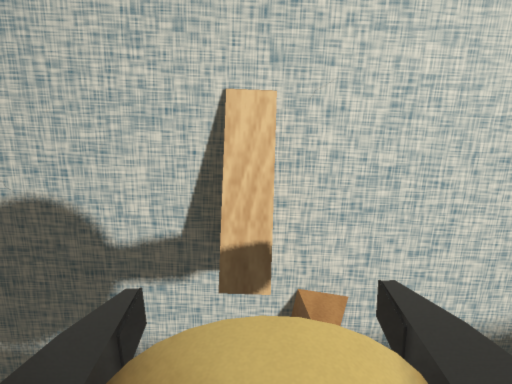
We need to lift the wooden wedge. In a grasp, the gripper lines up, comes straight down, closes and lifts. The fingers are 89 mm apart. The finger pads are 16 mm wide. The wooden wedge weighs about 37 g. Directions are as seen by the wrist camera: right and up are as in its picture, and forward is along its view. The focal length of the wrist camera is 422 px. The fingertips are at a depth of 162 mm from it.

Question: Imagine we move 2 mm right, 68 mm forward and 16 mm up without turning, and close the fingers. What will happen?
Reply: It's held firmly, and lifts cleanly.
